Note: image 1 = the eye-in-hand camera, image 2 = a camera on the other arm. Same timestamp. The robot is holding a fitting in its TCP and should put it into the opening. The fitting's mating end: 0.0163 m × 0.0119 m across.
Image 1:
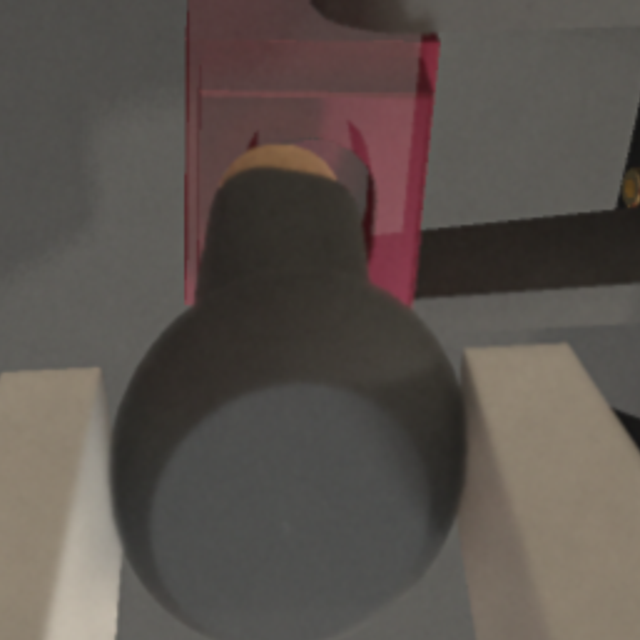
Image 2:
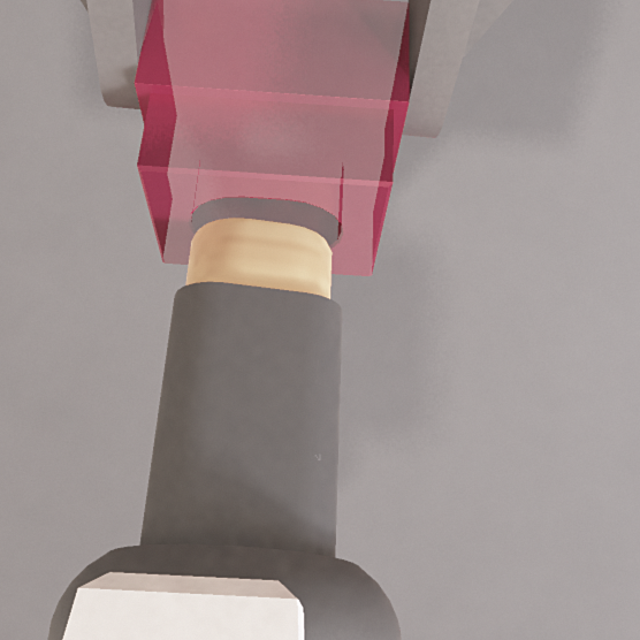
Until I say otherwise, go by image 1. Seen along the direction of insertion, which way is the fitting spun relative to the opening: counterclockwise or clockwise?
It's spun clockwise.
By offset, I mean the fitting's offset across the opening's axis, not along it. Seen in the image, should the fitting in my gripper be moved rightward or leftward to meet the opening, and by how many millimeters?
Rightward, 3 mm
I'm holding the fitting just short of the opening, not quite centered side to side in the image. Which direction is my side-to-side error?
Leftward.
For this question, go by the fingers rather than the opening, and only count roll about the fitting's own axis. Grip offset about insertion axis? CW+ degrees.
+14°
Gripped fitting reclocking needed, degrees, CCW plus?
+14°
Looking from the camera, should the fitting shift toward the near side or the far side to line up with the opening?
Far side
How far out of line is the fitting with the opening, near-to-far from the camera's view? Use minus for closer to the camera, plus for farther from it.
-1 mm
